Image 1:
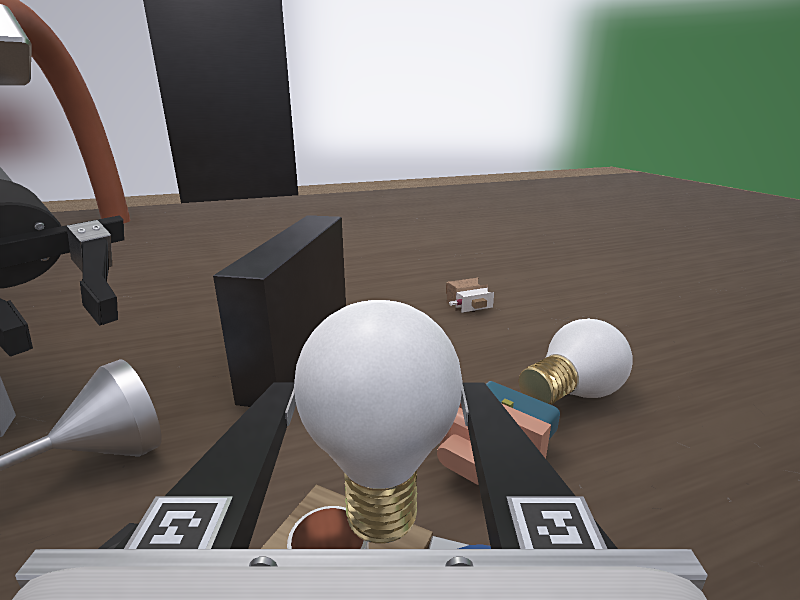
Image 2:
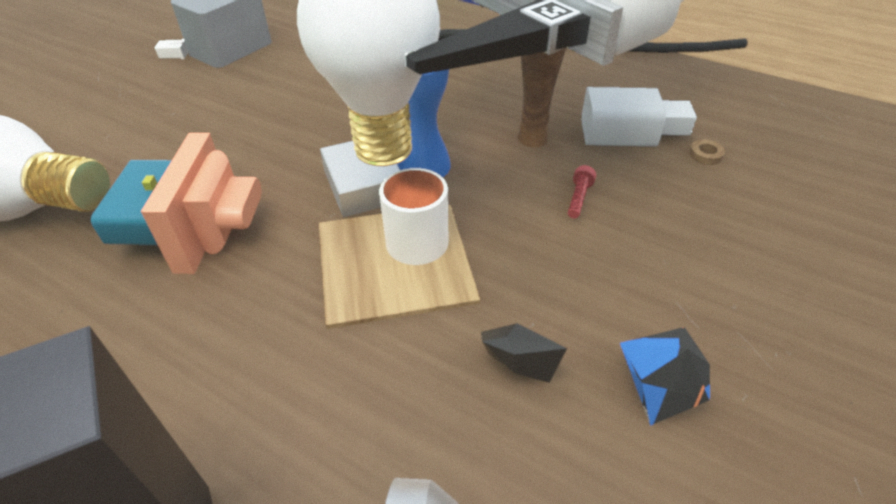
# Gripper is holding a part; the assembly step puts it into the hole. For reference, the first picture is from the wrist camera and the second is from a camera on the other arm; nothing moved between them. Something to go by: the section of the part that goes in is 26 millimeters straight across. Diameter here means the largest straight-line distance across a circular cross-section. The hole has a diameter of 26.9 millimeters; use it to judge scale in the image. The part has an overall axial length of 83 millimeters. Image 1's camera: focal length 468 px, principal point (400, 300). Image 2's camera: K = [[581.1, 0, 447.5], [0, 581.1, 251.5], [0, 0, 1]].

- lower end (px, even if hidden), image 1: (381, 515)
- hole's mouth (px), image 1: (328, 537)
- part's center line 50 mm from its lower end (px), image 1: (379, 401)
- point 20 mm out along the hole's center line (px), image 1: (324, 497)
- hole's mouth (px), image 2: (413, 188)
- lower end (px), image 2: (383, 150)
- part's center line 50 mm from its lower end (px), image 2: (371, 42)
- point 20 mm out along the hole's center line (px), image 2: (410, 151)
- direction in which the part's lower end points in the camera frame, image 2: [0.01, 0.70, 0.71]
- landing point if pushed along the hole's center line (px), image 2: (385, 168)
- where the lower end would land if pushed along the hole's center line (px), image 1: (382, 534)

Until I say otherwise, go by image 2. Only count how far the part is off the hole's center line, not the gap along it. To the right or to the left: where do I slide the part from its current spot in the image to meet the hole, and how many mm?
To the right, 12 mm

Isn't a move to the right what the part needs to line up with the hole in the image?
Yes

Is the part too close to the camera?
No.
